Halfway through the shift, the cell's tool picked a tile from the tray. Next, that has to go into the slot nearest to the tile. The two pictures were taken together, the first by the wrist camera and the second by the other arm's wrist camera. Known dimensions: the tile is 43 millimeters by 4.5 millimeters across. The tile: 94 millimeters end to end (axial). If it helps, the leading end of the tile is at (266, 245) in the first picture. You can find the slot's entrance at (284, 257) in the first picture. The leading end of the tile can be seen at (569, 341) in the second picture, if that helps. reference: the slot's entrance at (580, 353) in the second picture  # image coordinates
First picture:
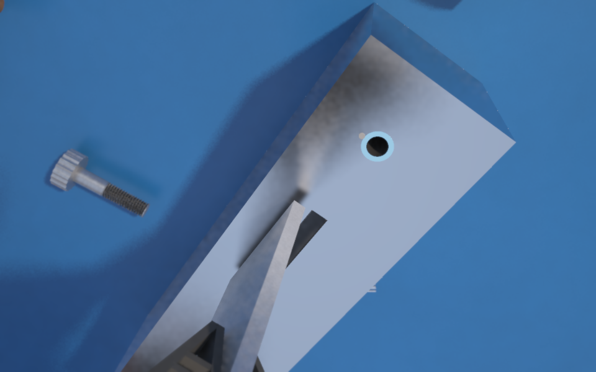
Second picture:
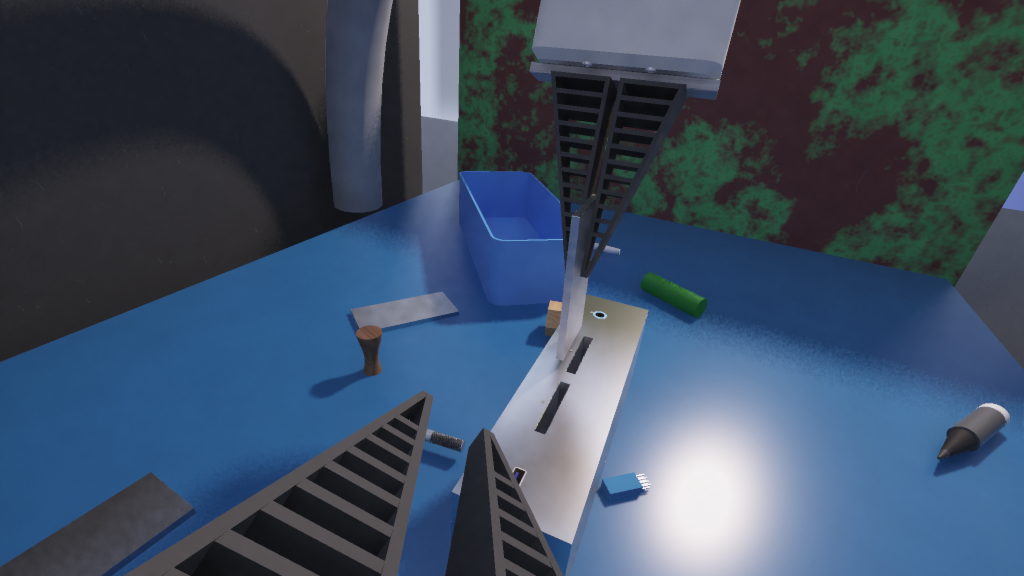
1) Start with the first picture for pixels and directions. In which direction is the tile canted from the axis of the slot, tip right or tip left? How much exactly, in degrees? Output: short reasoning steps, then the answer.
Tip at (266, 245)
50 mm back along its center line: (224, 346)
If it were straight, that would be at (230, 346)
The difference has a component of 5.2 px left
At about 3.71 px/mm, that's 5.2 / 3.71 = 1.4 mm
Its tail end leans asin(1.4 / 50) = 2° that way, so its tip points right
Answer: right, 2°

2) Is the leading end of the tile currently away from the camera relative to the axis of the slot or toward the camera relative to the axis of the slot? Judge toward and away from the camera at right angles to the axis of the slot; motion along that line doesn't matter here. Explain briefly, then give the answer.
The first picture: tip at (266, 245), slot at (284, 257)
The second picture: tip at (569, 341), slot at (580, 353)
Let g be the gap along the axis, d the offset away from the first picture's camera, and s the offset to the right in the first picture
s ≈ -7.4 mm
In the first picture it looks -2.3 mm out along the axis: 0.58 g + 0.81 d + 0.03 s = -2.3
In the second picture it looks 6.3 mm out along the axis: 0.82 g - 0.57 d + 0.08 s = 6.3
Solving: g = 4.4 mm, d = -5.7 mm
Answer: toward

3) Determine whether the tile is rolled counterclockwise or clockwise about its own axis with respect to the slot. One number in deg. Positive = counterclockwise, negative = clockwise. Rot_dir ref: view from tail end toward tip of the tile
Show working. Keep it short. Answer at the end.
Across its tip, its midline runs from (260, 241) to (271, 248)
Matched to the slot, that would run from (260, 241) to (271, 248)
So it's rolled about 0°
Answer: 0

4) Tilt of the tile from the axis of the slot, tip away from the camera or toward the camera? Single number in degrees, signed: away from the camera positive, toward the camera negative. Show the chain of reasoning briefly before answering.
Tip at (266, 245)
50 mm back along its center line: (224, 346)
If it were straight, that would be at (230, 346)
The difference has a component of 2.3 px away from the camera
At about 2.72 px/mm, that's 2.3 / 2.72 = 0.8 mm
Its tail end leans asin(0.8 / 50) = 1° that way, so its tip points toward the camera
Answer: -1

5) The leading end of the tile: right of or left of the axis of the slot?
left
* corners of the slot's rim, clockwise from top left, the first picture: (312, 211), (325, 220), (258, 298), (246, 290)
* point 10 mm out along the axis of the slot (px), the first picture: (279, 273)
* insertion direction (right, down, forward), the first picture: [0.14, -0.45, 0.88]
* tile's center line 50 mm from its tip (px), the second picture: (577, 274)
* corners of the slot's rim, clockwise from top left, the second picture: (584, 335), (592, 337), (574, 373), (565, 371)
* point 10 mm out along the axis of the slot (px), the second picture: (582, 340)
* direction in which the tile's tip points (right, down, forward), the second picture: [-0.04, 0.87, 0.49]
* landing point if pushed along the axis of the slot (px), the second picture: (568, 347)
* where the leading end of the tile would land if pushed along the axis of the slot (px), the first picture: (268, 238)

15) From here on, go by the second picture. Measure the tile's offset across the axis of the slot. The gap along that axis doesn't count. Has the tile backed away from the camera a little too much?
Yes

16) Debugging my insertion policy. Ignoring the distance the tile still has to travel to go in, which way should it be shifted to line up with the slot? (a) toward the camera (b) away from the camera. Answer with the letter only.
a
